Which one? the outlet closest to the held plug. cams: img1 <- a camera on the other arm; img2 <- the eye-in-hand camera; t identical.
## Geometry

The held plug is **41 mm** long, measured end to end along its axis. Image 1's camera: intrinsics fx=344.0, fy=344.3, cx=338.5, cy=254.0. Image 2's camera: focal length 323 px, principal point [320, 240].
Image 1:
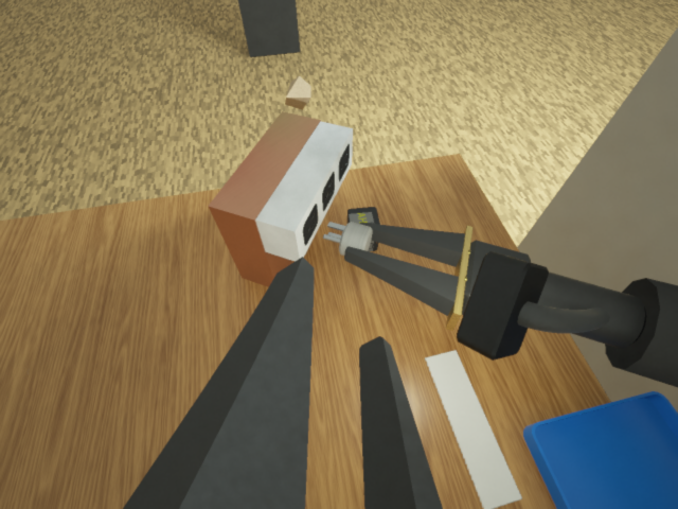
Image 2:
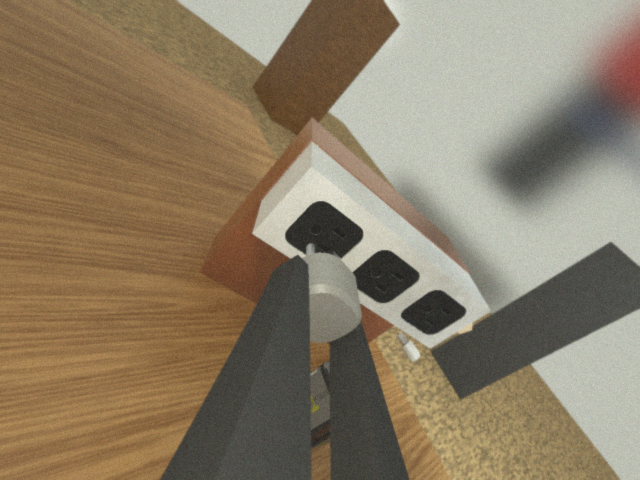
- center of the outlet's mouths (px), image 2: [324, 235]
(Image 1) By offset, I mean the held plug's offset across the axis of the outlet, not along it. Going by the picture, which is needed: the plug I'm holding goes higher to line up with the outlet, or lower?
higher
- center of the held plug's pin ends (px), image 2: [318, 254]
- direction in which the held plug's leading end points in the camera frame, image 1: [-0.94, -0.28, 0.20]
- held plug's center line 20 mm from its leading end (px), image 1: [346, 238]
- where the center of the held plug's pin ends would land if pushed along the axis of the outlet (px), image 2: [318, 236]
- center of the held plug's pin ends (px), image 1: [326, 232]
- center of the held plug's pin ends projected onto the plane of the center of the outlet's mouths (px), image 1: [310, 227]
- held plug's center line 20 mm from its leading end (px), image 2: [319, 282]
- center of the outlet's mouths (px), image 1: [311, 224]
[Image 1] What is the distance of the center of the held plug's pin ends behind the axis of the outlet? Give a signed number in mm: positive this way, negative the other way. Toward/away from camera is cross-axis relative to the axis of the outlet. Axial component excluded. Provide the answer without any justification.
0.5
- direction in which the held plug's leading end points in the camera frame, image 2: [-0.02, -0.56, 0.83]
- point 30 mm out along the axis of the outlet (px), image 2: [326, 272]
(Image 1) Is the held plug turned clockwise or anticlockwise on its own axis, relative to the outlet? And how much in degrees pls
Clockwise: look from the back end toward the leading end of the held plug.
12 deg clockwise
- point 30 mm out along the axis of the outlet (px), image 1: [340, 233]
